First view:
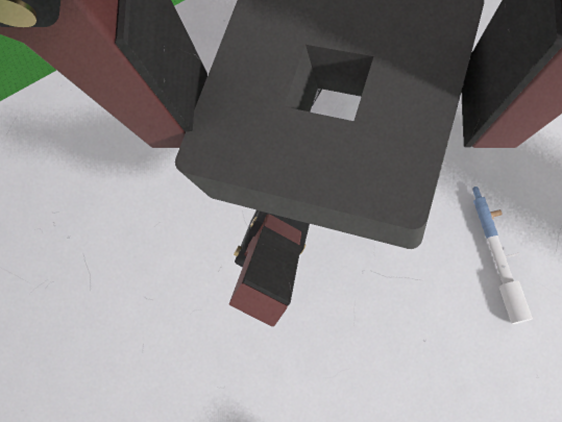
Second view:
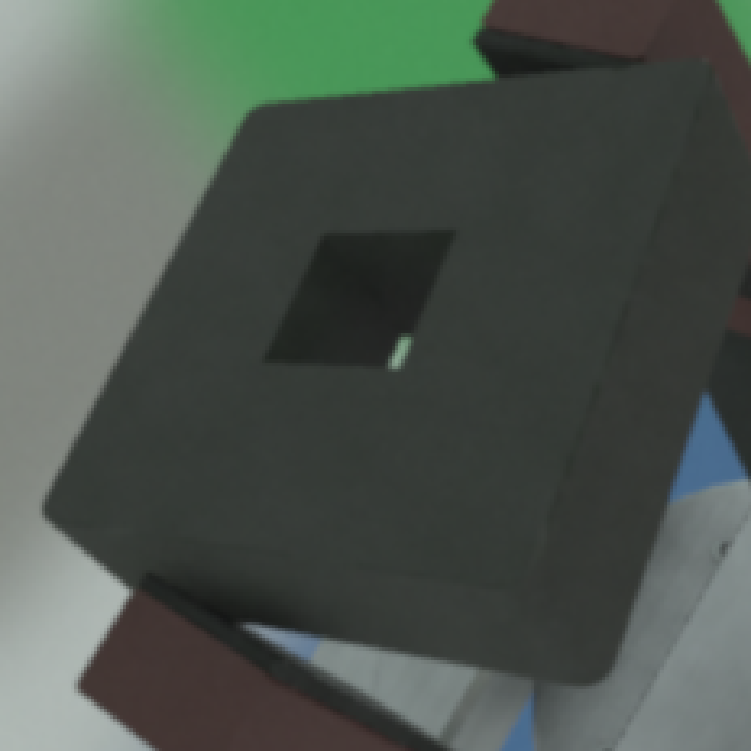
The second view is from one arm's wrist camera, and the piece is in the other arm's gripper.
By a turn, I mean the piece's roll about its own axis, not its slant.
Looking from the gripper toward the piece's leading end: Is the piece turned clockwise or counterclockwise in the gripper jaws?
Clockwise
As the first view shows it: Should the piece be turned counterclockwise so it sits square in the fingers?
Yes
